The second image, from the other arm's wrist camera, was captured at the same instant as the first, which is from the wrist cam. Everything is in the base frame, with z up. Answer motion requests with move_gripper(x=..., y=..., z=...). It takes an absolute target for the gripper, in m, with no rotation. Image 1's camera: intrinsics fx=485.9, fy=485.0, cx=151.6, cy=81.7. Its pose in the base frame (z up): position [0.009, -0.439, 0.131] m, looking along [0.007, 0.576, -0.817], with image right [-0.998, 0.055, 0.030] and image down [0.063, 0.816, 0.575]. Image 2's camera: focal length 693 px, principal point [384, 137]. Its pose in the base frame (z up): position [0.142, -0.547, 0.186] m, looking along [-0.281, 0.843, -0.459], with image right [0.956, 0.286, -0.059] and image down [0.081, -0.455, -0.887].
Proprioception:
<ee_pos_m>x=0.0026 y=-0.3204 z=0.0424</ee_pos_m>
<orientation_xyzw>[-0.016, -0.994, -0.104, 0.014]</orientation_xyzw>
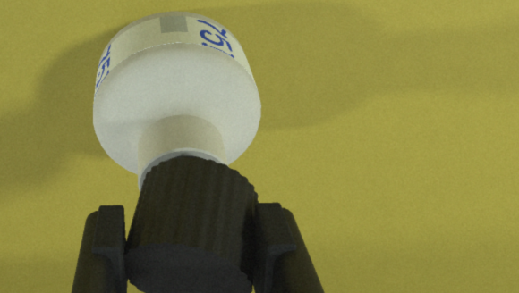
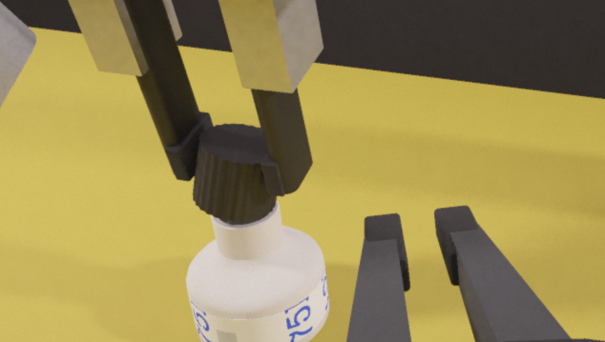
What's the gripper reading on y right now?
-0.3204 m

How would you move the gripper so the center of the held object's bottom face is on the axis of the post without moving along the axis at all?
move_gripper(x=0.0069, y=-0.3205, z=0.0424)

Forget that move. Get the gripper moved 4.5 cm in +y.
move_gripper(x=0.0026, y=-0.2754, z=0.0424)
